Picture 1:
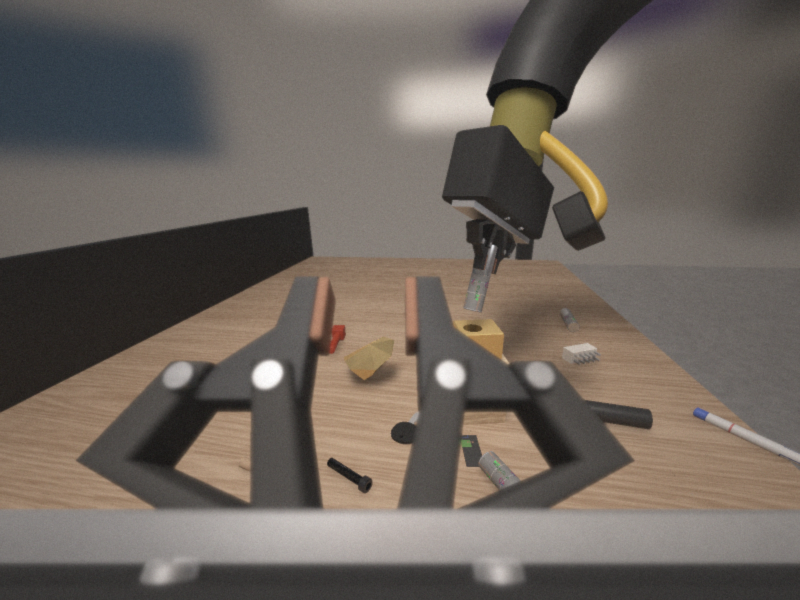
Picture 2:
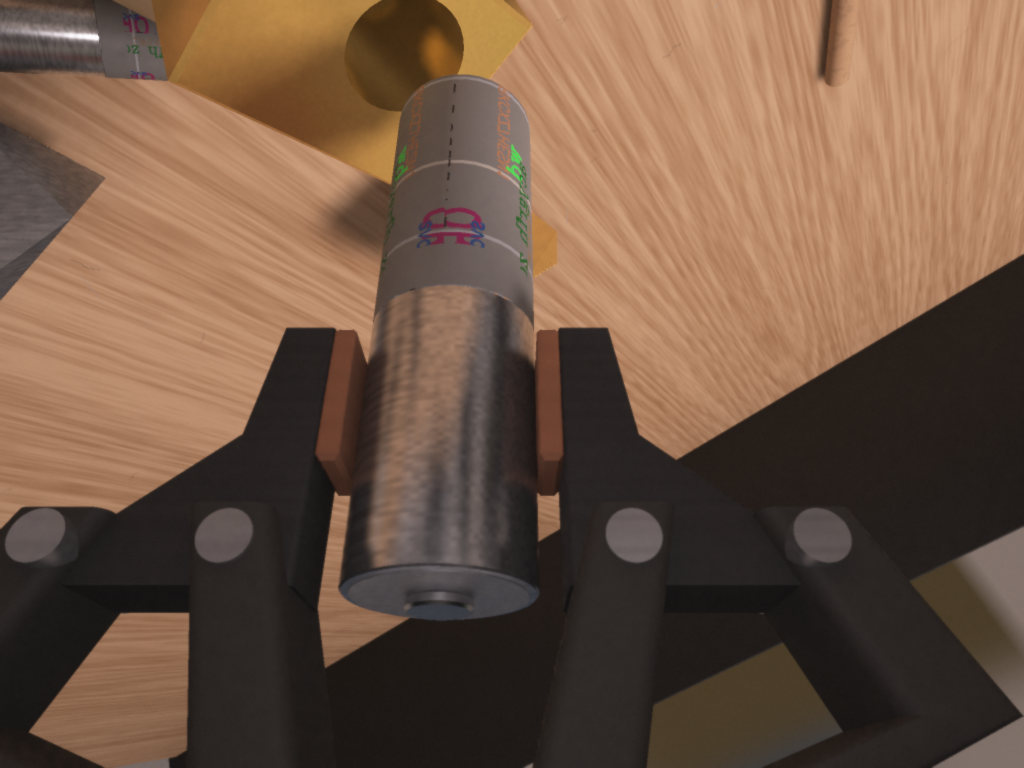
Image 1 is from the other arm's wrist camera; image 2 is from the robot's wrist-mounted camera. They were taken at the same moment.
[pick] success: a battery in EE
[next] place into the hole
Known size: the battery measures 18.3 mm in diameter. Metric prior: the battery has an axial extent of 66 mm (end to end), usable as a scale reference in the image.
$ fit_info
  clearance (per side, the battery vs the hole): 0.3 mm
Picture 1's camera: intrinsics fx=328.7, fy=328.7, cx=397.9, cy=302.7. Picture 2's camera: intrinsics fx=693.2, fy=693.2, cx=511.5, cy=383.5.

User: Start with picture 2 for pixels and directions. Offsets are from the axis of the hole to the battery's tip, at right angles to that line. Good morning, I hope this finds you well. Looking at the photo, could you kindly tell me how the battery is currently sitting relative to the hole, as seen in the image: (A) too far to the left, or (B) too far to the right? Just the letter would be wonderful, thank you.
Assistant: B
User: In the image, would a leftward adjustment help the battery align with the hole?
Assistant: Yes
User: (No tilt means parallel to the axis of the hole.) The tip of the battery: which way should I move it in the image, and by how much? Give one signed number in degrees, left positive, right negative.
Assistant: 20°
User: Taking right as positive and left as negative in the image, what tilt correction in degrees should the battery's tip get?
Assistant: -20°
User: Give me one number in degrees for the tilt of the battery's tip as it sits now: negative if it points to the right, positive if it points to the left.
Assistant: -20°
